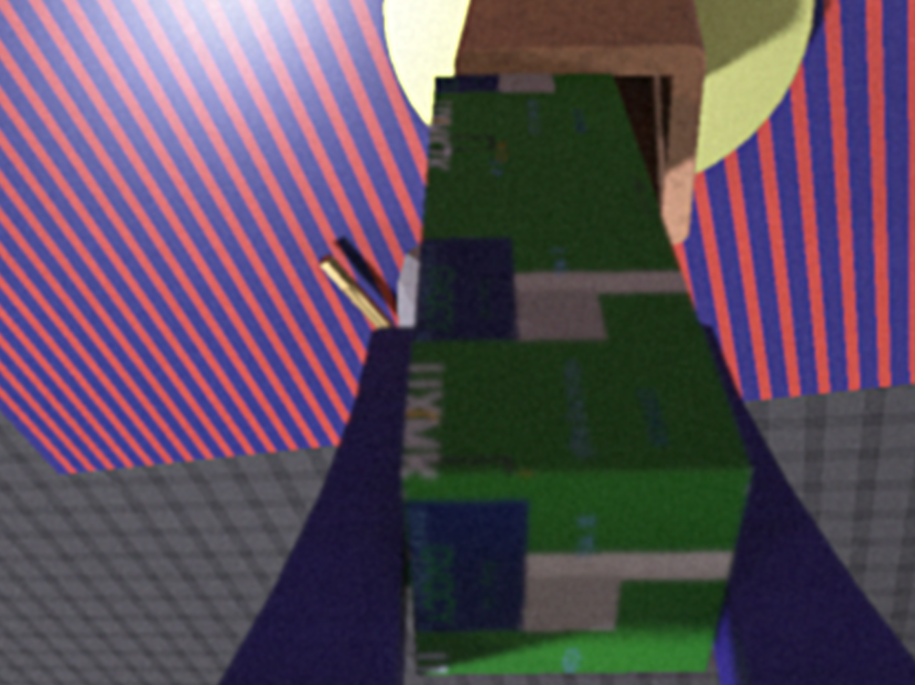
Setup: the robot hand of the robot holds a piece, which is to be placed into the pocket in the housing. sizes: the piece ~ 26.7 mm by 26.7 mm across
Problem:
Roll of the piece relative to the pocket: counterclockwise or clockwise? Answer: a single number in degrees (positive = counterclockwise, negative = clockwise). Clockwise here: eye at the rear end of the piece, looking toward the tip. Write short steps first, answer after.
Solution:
Across its tip, its midline runs from [436, 153] to [605, 151]
Matched to the pocket, that would run from [437, 157] to [605, 147]
So it's rolled about 3° clockwise
Answer: -3
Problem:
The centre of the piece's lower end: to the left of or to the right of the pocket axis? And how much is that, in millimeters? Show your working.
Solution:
Tip at [521, 152], pocket at [577, 154]
Gap along the axis ≈ 3.1 mm
Pushed straight in, it lands at [522, 141]
Its miss has a component of 55.4 px left
Scale that way ≈ 6.24 px/mm
Offset = 55.4 / 6.24 = 8.9 mm
Answer: left, 8.9 mm
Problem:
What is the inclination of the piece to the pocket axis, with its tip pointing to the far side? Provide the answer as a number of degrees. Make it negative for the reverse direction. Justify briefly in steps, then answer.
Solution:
If it were straight, the piece would be seen about 34° from end-on
It's seen about 28° from end-on
Its rear end leans 34 - 28 = 6° to the near side, so its tip points to the far side
Answer: 6
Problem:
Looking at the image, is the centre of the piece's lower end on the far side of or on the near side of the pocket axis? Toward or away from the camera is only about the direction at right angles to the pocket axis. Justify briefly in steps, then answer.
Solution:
Tip at [521, 152], pocket at [577, 154]
Gap along the axis ≈ 3.1 mm
Pushed straight in, it lands at [522, 141]
Its miss has a component of 9.3 px to the near side
Scale that way ≈ 5.19 px/mm
Offset = 9.3 / 5.19 = 1.8 mm
Answer: near side
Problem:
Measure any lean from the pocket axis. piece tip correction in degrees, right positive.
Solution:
6
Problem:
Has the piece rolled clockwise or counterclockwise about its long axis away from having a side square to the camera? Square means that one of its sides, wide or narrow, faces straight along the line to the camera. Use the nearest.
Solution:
clockwise
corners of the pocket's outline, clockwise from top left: [483, 76], [673, 74], [662, 224], [493, 223]
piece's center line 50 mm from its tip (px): [544, 364]
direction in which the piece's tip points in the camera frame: [-0.01, -0.53, 0.85]
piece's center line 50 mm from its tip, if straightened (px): [493, 398]
